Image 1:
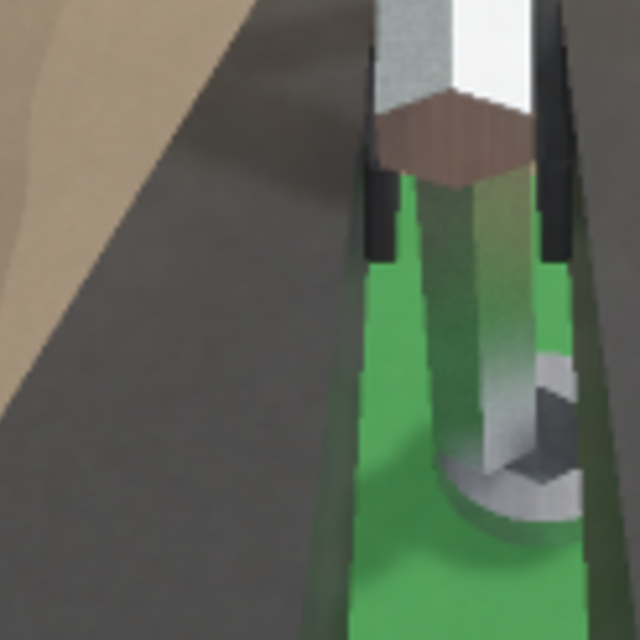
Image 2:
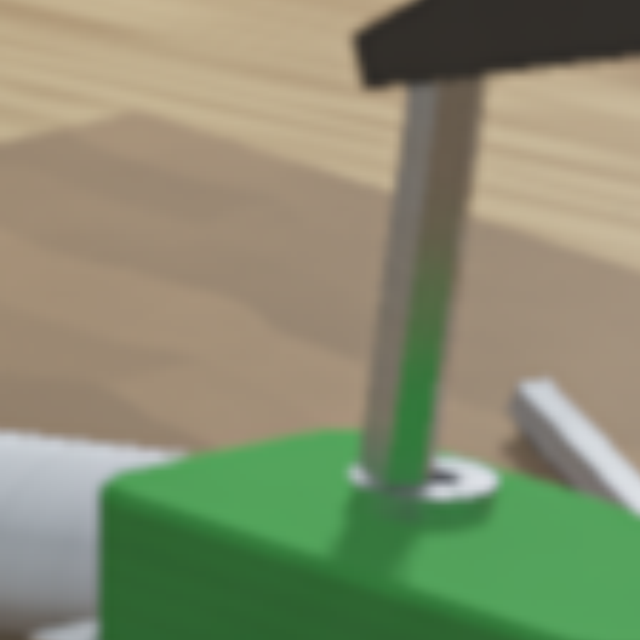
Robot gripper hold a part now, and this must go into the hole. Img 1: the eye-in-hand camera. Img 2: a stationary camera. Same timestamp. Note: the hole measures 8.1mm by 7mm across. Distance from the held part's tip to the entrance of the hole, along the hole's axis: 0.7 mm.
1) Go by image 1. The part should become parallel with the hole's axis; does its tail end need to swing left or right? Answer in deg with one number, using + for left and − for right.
-1
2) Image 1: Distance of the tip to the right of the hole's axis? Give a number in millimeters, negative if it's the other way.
-4
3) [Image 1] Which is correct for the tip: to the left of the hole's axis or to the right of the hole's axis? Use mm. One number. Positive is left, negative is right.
4
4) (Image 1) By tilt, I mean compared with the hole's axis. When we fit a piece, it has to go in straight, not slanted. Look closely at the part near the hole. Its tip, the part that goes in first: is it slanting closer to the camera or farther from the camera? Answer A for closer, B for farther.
B
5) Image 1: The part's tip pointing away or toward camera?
away
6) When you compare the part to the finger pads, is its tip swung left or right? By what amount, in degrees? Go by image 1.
Right, 2°
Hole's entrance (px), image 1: [541, 435]
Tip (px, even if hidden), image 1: [485, 426]
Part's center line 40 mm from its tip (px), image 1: [469, 61]
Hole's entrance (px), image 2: [423, 476]
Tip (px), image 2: [395, 475]
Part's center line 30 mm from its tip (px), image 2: [436, 172]
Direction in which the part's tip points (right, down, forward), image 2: [-0.16, 0.86, 0.48]
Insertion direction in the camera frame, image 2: [-0.06, 0.93, 0.37]
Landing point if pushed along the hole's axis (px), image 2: [394, 482]
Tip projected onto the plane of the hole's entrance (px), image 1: [485, 432]
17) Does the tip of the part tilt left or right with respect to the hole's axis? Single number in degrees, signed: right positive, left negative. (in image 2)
-5
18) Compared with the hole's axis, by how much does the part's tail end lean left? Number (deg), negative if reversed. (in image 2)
-5
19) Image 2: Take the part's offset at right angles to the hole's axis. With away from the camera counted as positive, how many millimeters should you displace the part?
2 mm
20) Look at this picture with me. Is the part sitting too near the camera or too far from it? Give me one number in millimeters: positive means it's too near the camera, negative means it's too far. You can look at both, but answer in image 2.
+2 mm
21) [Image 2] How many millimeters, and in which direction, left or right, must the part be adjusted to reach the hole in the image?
3 mm, right
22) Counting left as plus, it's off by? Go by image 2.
3 mm
